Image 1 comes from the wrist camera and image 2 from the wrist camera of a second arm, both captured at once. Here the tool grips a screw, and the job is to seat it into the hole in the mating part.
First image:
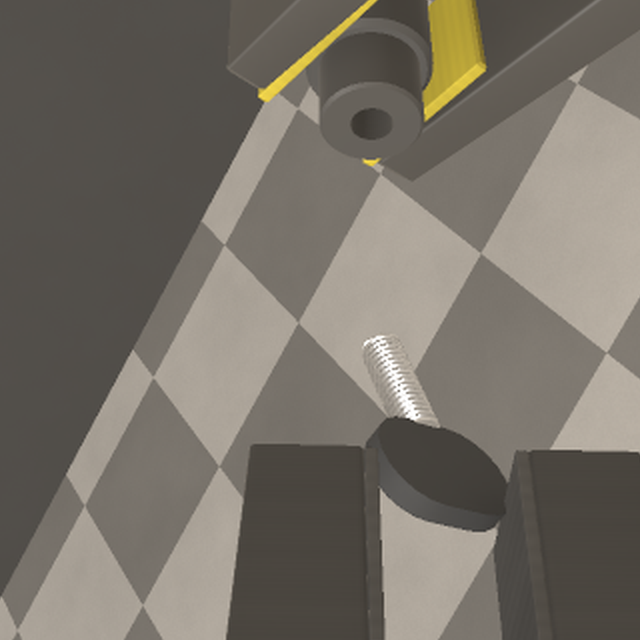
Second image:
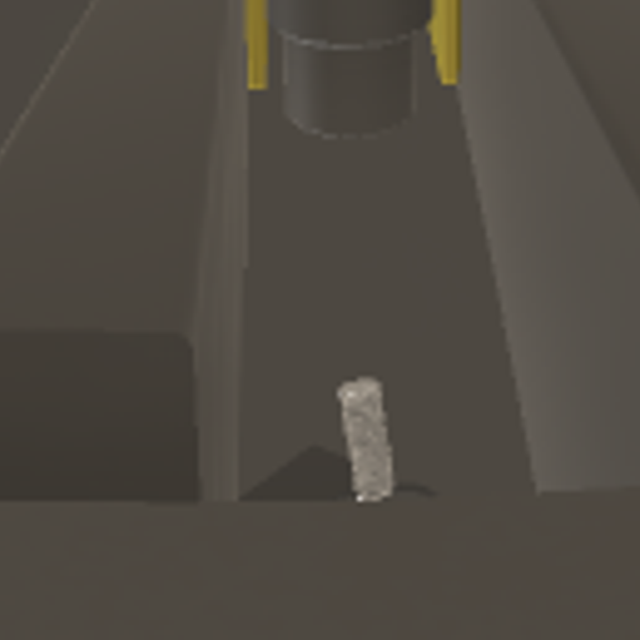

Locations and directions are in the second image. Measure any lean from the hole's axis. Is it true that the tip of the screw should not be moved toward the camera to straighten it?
No
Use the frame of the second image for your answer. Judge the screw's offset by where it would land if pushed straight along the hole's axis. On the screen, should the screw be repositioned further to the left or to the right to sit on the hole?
It should be repositioned further to the left.
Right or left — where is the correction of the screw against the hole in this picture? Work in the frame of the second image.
Left
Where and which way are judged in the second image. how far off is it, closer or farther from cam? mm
farther, 0.9 mm
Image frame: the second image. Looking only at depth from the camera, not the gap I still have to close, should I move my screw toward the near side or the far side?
Toward the near side.
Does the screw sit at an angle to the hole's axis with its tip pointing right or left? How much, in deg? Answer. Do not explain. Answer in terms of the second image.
Left, 8°
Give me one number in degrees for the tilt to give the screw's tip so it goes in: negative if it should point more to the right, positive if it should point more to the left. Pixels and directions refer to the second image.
-8°
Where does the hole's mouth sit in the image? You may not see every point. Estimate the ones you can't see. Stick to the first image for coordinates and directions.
(371,124)
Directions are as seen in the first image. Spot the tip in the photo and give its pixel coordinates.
(380,347)
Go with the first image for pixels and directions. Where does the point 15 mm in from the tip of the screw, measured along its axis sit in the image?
(435,468)
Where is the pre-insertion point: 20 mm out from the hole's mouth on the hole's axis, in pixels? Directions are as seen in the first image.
(377,262)
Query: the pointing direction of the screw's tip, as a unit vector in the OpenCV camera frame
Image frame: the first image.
[-0.27, -0.56, 0.78]
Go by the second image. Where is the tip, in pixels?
(358,386)
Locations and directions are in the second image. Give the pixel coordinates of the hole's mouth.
(350,111)
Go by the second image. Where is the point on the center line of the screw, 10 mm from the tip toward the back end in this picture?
(374,481)
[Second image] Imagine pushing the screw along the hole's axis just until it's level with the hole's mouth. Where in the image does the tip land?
(357,107)
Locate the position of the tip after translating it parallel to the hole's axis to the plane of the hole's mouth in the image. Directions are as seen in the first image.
(371,131)
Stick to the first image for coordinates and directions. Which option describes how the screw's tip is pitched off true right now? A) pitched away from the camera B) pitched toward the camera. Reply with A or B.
A
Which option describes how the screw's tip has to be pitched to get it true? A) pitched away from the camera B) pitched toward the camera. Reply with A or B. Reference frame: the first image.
B
